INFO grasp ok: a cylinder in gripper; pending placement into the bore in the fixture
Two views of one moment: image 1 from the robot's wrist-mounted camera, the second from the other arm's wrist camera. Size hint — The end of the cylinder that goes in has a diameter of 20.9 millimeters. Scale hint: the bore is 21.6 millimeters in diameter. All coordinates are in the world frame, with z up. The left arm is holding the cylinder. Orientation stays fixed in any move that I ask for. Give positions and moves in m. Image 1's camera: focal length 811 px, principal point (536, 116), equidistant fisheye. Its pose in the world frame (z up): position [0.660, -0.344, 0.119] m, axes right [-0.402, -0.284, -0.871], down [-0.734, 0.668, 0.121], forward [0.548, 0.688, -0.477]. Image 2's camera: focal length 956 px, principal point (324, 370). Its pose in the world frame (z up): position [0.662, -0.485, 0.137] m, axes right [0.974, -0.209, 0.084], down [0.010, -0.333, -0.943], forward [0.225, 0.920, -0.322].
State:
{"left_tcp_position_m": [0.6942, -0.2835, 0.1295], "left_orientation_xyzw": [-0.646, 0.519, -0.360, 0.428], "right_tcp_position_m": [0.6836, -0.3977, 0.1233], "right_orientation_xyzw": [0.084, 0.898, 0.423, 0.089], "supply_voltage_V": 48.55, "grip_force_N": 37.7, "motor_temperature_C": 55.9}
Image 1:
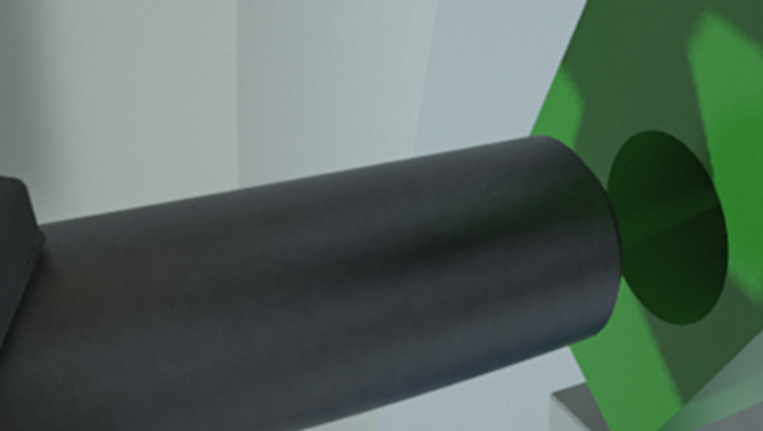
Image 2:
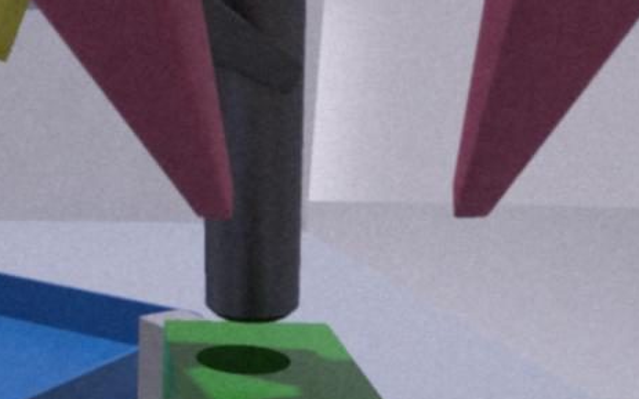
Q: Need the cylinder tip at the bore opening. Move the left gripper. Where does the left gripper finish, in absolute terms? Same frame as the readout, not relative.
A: [0.6931, -0.2821, 0.1179]
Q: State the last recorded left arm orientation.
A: [-0.646, 0.519, -0.360, 0.428]
